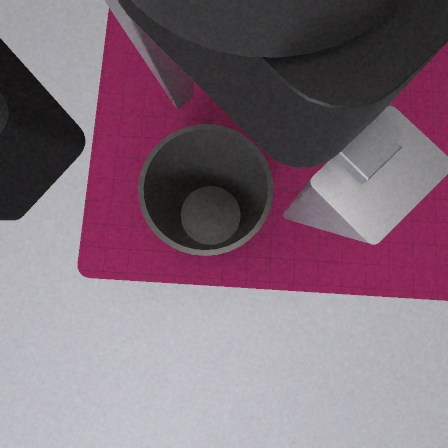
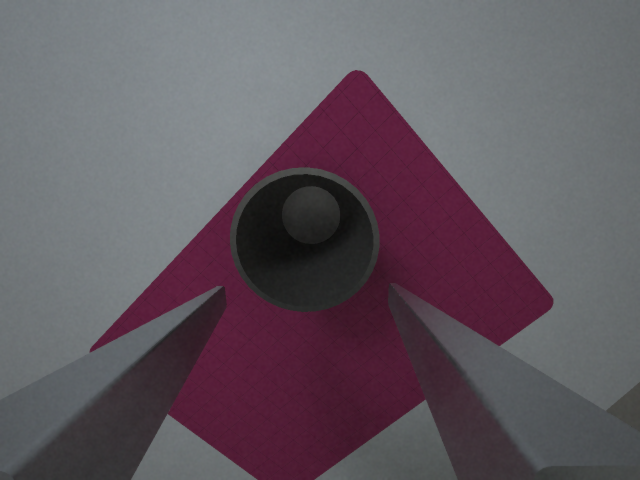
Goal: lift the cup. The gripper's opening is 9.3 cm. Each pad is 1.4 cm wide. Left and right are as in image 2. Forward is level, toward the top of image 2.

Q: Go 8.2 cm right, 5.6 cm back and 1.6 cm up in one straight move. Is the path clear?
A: Yes.
